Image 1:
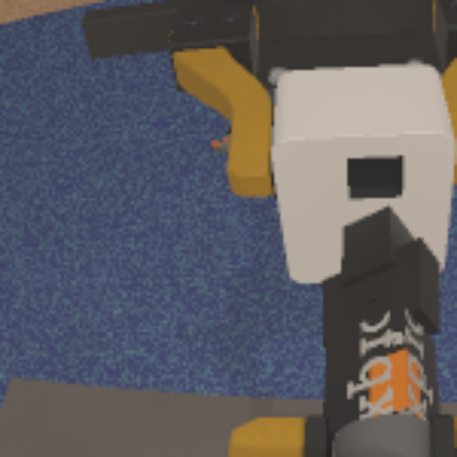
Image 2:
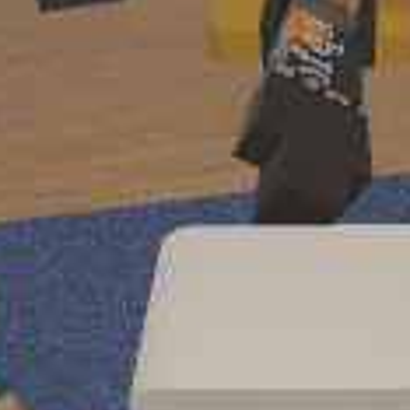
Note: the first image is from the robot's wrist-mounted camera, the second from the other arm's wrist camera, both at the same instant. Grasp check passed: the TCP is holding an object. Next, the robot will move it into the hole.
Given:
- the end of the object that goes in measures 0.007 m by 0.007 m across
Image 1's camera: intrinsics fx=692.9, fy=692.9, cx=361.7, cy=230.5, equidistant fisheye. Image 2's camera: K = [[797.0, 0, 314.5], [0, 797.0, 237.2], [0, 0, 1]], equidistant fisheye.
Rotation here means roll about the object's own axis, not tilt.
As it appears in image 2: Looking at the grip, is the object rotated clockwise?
Yes

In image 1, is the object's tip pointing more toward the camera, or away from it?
Away
